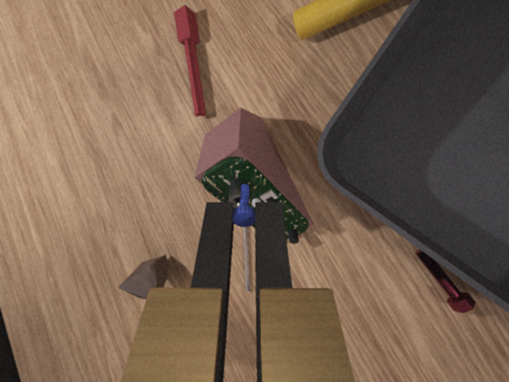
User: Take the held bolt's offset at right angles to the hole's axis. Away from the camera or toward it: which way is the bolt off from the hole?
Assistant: toward

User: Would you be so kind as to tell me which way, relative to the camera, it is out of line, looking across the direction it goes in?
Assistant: Toward the camera

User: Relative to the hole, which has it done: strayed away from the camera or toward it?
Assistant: toward

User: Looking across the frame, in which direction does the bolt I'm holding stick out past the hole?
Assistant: To the right.

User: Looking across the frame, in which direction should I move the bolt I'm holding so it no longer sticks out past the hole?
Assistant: To the left.

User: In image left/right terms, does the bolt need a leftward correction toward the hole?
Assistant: Yes
